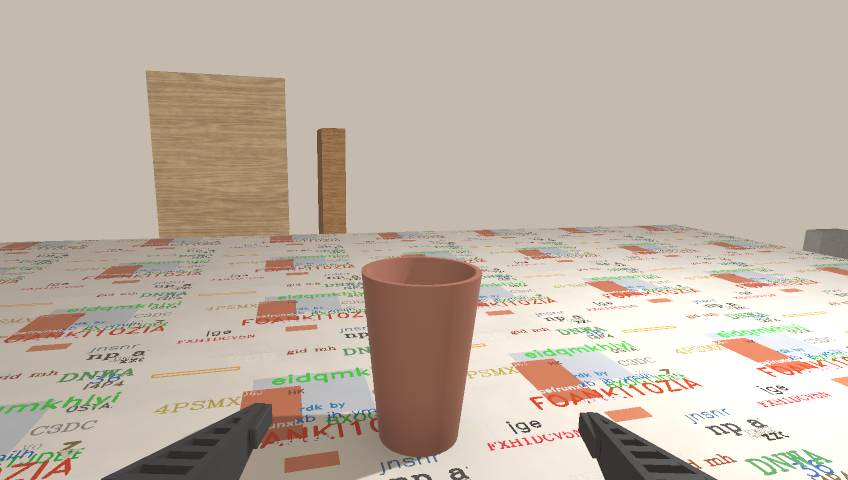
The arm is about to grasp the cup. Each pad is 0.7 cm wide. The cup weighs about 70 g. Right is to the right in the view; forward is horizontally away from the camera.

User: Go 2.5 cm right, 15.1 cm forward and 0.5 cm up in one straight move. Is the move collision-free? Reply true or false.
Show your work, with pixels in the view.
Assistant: Path of the gripper's tip: [425, 417] to [463, 281]
Height above the table: 9.3 cm to 9.8 cm
After 11.9 cm, a finger hits the cup at [368, 291].
Answer: false
